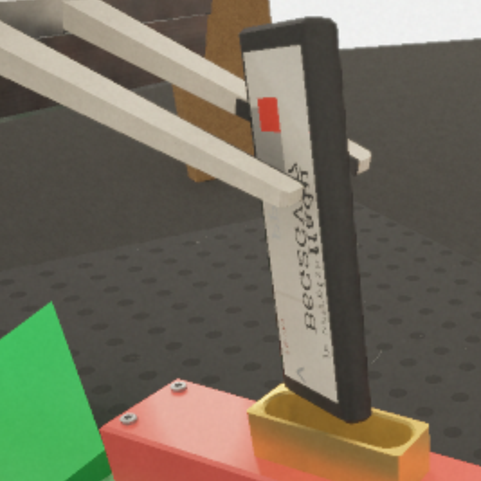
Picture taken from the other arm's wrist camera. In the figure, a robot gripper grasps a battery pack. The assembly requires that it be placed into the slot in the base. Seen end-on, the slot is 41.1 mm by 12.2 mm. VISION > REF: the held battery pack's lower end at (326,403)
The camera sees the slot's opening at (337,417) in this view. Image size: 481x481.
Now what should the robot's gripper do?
Swing the battery pack's top 13° toward the viewer, pivoting on its bottom. Roll it 29° anticlockwise, as seen from its top. Shift the battery pack 2.3 mm to the right. Then slide it straight in.
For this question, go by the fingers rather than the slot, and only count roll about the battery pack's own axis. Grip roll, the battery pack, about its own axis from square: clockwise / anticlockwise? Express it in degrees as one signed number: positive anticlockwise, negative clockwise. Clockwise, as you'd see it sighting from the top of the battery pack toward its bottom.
-28
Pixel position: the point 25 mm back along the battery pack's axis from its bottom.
(315,305)
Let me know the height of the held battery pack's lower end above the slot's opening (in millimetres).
5.1
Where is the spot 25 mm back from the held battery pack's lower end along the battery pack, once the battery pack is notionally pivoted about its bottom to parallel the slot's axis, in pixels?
(317,312)
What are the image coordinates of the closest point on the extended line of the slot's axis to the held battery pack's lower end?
(336,400)
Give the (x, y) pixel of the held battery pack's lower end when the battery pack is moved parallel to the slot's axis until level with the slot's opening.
(328,420)
